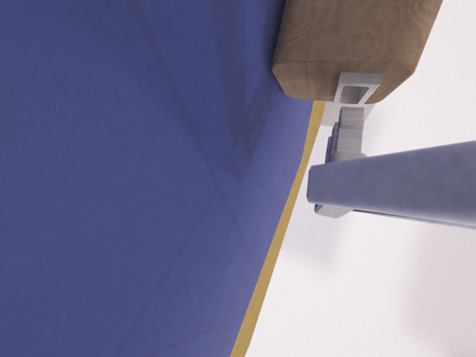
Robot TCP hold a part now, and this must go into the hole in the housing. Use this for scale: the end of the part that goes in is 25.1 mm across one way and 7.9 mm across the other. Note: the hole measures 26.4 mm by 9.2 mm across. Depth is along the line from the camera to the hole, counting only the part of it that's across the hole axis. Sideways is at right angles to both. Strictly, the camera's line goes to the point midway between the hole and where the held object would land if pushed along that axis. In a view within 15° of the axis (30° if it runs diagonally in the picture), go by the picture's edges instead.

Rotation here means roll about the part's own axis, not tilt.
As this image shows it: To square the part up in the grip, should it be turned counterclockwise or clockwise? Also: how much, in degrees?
33.6 degrees counterclockwise
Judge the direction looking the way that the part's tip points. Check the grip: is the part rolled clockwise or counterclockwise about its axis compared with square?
Clockwise
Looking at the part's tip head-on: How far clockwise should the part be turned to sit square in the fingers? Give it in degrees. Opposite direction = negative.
33.6
